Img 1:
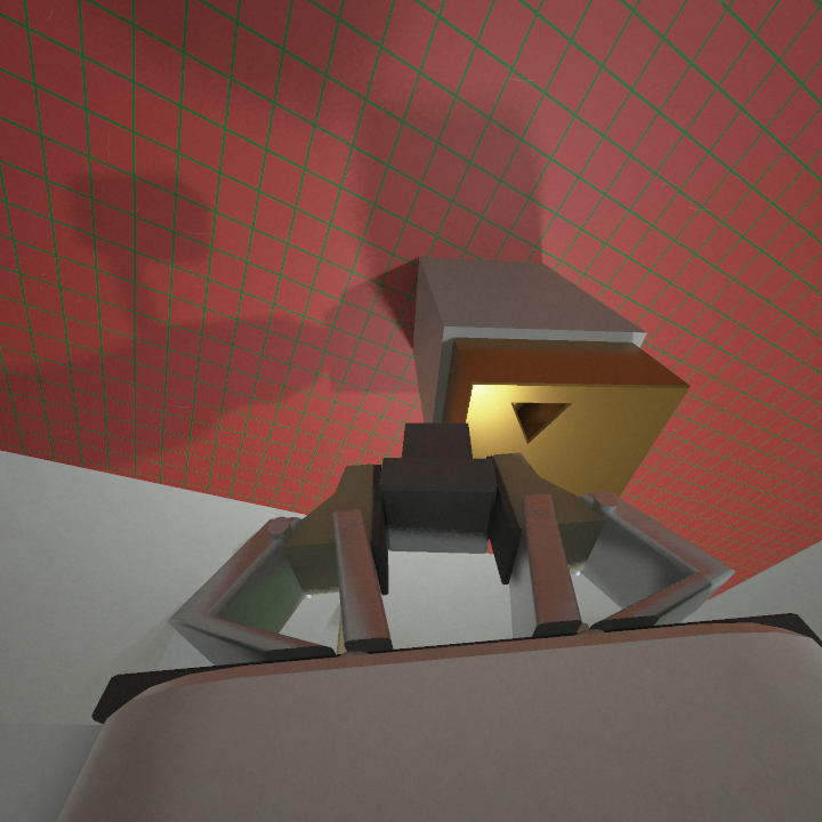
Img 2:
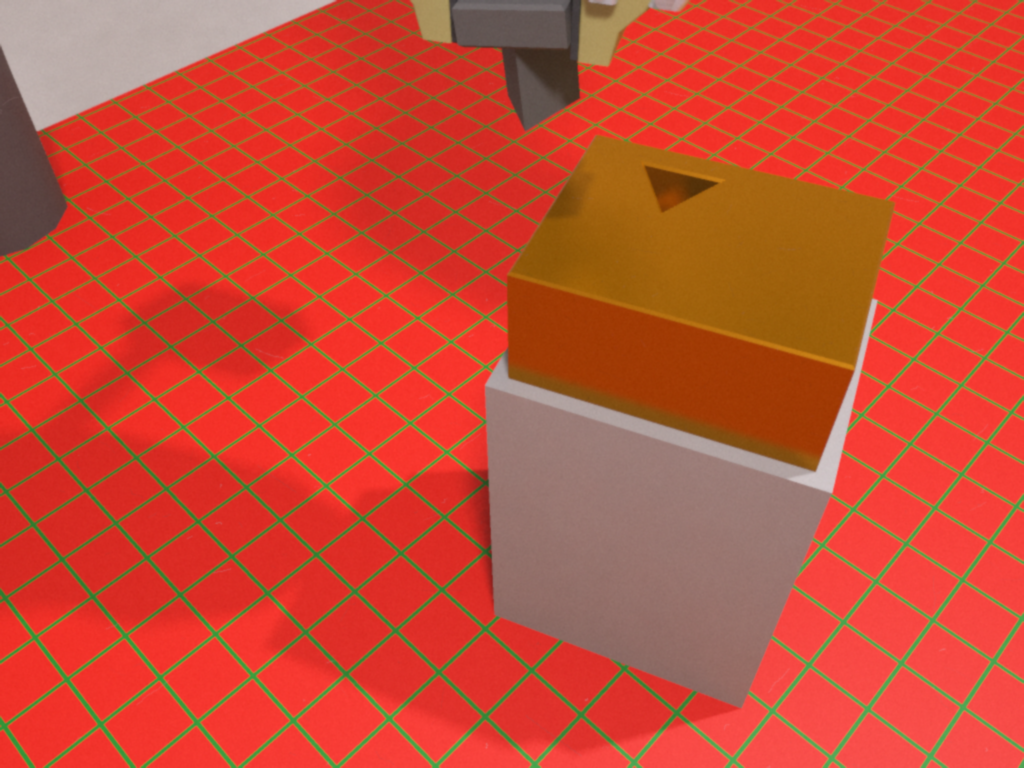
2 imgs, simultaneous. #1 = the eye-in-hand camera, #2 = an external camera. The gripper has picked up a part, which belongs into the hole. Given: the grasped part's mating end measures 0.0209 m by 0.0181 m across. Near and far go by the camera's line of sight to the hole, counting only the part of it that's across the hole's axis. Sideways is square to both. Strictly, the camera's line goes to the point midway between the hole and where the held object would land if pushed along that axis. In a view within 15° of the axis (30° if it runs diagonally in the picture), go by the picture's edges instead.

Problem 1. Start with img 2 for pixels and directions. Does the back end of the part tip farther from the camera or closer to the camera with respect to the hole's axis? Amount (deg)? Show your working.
Tip at (537,108)
20 mm back along its center line: (529,37)
If it were straight, that would be at (538,38)
The difference has a component of 1.1 px farther from the camera
At about 1.97 px/mm, that's 1.1 / 1.97 = 0.6 mm
Its back end leans asin(0.6 / 20) = 2° that way, so its tip points closer to the camera
So: farther, 2°
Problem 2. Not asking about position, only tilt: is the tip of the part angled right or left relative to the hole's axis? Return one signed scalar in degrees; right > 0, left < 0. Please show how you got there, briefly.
Tip at (537,108)
20 mm back along its center line: (529,37)
If it were straight, that would be at (538,38)
The difference has a component of 9.1 px left
At about 3.89 px/mm, that's 9.1 / 3.89 = 2.3 mm
Its back end leans asin(2.3 / 20) = 7° that way, so its tip points right
So: 7
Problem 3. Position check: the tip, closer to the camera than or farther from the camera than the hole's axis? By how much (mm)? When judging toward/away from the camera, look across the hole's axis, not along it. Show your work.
Img 2: tip at (537,108), hole at (675,184)
Img 1: tip at (436,436), hole at (536,417)
Let g be the gap along the axis, d the offset away from img 2's camera, and s the offset to the right in img 2
s ≈ -38.7 mm
In img 2 it looks 15.8 mm out along the axis: 0.81 g + 0.58 d + 0.05 s = 15.8
In img 1 it looks -9.6 mm out along the axis: 0.7 g - 0.67 d + 0.26 s = -9.6
Solving: g = 12.8 mm, d = 12.7 mm
So: farther, 12.7 mm
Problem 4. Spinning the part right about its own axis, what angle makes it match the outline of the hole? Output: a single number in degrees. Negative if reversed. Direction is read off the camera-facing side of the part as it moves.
-6
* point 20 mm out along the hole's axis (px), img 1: (558,453)
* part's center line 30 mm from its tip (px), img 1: (437,509)
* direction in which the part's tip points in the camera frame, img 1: [0.06, -0.59, 0.80]
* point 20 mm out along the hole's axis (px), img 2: (685,118)
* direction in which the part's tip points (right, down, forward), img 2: [0.12, 0.69, 0.71]
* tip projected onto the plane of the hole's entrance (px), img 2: (537,148)
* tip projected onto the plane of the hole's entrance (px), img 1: (432,414)
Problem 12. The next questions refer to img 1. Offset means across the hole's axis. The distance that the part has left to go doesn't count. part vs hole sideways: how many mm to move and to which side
35.6 mm, right
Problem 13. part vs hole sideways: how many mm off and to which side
35.6 mm, left
